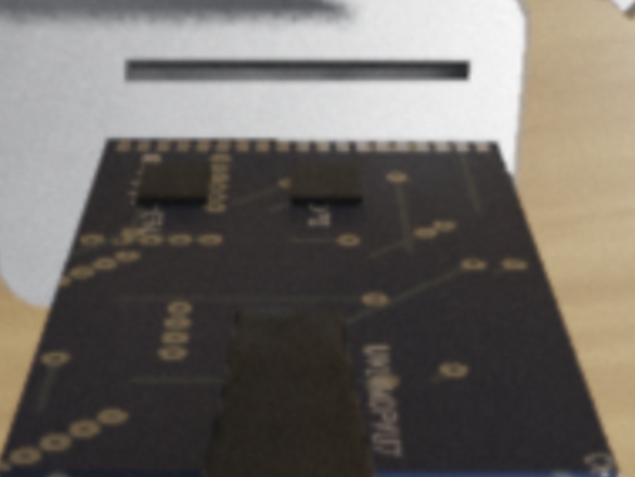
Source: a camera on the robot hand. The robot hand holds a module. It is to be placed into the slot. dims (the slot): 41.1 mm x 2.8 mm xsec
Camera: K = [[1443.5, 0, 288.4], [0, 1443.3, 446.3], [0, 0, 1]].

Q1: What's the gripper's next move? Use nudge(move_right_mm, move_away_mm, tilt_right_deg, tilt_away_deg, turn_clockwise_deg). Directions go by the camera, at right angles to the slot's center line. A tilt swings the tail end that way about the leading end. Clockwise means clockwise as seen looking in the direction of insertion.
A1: nudge(-0.3, 0.2, 0, 0, 0)
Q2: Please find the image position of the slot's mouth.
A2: (297, 71)
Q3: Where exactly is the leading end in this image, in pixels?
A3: (302, 145)
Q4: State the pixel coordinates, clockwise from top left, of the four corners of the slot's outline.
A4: (123, 59), (472, 59), (470, 82), (124, 82)
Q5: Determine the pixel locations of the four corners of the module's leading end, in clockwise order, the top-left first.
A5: (108, 137), (496, 138), (495, 153), (109, 152)
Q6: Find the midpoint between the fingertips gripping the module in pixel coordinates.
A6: (288, 398)
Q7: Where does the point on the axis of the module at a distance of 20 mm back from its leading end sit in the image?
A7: (303, 219)
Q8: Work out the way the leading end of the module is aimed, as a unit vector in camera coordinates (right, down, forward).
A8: [0.00, -0.51, 0.86]
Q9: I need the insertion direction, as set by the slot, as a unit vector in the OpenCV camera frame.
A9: [0.00, -0.51, 0.86]
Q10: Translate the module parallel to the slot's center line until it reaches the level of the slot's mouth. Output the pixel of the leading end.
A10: (300, 69)
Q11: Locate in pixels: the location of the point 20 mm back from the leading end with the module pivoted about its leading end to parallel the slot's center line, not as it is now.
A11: (303, 219)
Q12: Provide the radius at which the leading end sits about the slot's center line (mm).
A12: 0.4 mm
